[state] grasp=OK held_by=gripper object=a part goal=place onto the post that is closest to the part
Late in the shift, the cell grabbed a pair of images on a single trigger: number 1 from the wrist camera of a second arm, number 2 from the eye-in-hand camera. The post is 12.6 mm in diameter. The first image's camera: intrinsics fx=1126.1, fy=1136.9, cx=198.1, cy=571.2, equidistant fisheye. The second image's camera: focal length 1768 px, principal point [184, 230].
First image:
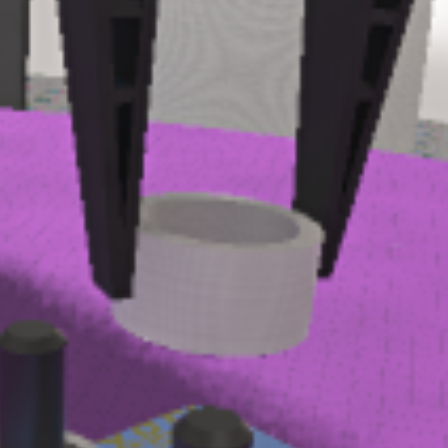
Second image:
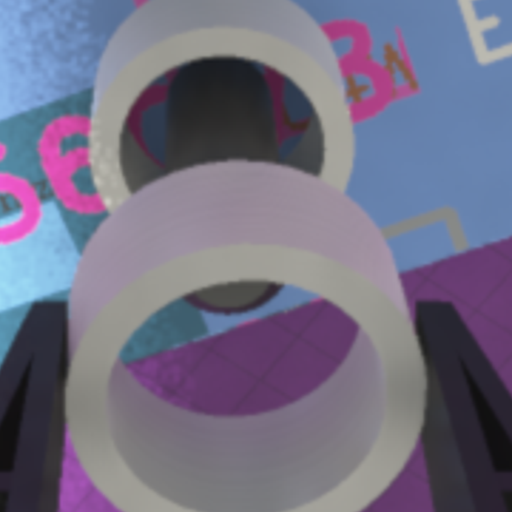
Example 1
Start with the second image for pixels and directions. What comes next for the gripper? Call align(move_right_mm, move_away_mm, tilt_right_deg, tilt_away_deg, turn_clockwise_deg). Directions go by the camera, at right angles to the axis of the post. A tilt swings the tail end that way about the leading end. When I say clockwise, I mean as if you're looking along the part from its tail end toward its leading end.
align(-0.3, 4.1, -2, 0, 0)
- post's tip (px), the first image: [213, 418]
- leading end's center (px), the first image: [210, 318]
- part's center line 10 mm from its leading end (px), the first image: [217, 254]
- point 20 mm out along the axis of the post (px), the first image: [225, 294]
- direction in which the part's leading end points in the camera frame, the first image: [-0.10, 0.83, 0.55]
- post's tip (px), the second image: [228, 269]
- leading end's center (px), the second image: [235, 309]
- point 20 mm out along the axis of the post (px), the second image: [235, 380]
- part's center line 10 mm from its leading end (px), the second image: [242, 369]
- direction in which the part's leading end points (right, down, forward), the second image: [-0.04, -0.46, 0.89]
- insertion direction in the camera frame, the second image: [-0.01, -0.46, 0.89]
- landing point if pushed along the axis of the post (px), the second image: [230, 232]
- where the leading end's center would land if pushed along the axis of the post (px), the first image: [202, 406]
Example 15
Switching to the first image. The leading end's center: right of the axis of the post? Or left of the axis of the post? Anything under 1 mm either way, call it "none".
left
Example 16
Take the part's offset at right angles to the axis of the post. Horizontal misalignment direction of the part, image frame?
left
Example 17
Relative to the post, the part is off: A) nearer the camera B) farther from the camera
B
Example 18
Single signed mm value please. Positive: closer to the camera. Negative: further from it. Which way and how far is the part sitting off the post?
-3.6
